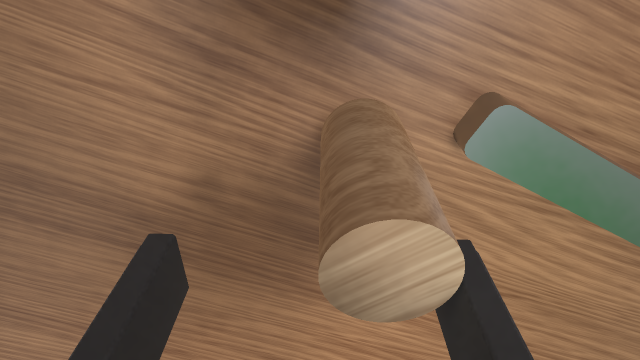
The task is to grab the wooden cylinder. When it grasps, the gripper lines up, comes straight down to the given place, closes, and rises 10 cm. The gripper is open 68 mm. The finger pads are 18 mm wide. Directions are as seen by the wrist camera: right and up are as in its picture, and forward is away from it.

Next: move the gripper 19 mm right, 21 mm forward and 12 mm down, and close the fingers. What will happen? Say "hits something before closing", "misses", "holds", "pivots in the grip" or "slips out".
misses

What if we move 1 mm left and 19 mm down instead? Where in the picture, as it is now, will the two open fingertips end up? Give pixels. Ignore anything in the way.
[180, 333] and [432, 338]

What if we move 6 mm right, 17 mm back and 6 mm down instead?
[181, 304] and [488, 310]

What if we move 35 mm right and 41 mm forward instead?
[314, 237] and [490, 240]

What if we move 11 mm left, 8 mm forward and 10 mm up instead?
[155, 221] and [387, 225]

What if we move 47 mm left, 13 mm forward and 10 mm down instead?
[46, 286] and [268, 290]
